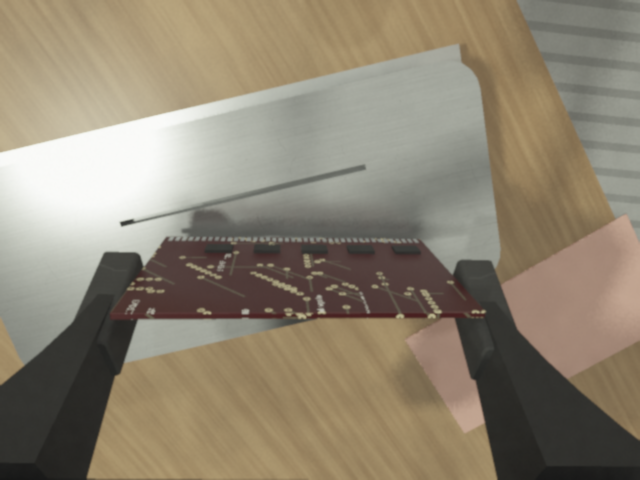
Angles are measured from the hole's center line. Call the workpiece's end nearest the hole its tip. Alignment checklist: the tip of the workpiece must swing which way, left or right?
right

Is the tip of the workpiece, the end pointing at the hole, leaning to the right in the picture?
No

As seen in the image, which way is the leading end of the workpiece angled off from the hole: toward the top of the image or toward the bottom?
top

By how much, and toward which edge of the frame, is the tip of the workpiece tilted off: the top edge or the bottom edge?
1.6° toward the top edge

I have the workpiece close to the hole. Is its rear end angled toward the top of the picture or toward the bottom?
Bottom

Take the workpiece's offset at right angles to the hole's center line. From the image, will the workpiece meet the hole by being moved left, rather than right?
Yes

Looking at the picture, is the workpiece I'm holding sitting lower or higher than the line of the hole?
lower

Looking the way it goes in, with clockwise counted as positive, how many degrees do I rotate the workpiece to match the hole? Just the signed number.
-14.8

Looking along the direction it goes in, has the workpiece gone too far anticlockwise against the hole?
No

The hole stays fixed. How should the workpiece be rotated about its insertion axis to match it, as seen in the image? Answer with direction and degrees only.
counterclockwise 14.8 degrees
